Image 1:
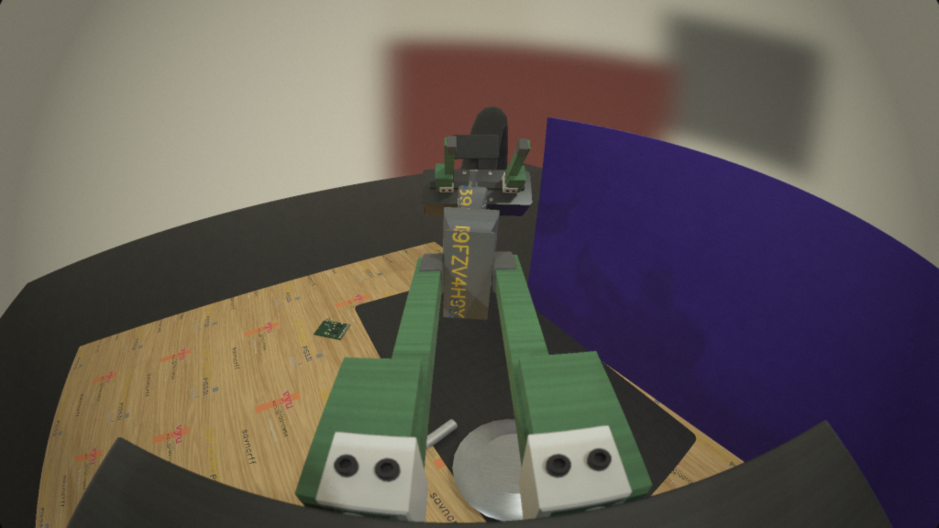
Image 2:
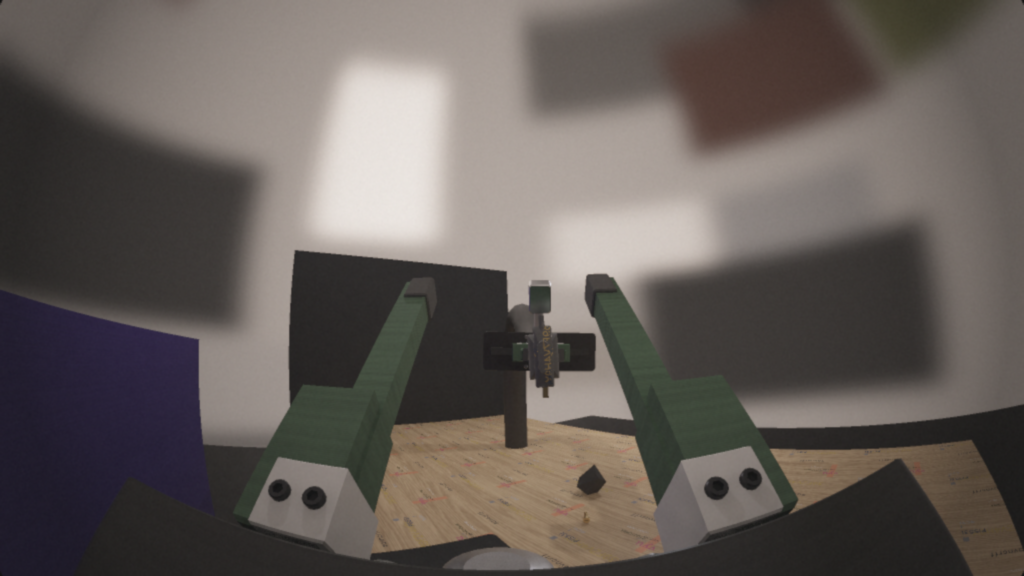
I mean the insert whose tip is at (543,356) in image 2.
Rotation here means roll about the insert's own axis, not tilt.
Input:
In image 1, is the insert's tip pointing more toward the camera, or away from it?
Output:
away

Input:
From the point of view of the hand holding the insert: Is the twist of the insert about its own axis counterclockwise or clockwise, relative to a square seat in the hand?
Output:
clockwise

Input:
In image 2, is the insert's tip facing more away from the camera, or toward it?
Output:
toward
